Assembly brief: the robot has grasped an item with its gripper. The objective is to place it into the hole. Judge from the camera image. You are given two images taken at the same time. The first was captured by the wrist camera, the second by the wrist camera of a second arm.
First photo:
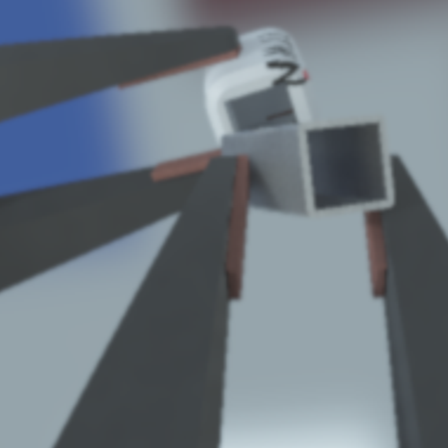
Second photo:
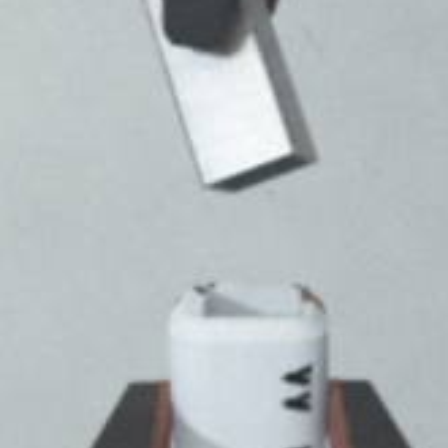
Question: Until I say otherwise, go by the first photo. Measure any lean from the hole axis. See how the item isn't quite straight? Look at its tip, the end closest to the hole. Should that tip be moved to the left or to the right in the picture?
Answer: Right

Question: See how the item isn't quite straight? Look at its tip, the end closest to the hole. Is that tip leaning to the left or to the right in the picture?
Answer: Left

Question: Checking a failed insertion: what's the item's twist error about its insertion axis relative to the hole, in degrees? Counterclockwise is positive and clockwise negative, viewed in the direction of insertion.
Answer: -15°

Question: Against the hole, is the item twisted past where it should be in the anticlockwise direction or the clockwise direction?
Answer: clockwise

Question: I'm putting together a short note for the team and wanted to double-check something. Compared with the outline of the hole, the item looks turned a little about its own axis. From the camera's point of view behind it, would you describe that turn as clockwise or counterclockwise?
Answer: Clockwise

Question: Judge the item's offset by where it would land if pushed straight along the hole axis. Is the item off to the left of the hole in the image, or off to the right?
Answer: It's off to the left.

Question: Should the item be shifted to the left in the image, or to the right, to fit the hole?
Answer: It should be shifted to the right.

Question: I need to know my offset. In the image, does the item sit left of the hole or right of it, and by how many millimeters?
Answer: Left of it, 3.3 mm

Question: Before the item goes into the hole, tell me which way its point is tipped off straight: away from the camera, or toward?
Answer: Away

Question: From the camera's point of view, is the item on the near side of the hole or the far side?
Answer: The far side.

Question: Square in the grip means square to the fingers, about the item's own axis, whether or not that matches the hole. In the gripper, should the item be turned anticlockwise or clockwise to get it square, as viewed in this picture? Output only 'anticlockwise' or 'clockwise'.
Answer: clockwise

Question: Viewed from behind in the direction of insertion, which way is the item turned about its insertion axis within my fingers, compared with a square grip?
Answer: Anticlockwise

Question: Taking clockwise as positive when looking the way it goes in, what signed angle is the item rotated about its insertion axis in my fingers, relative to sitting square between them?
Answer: -6°
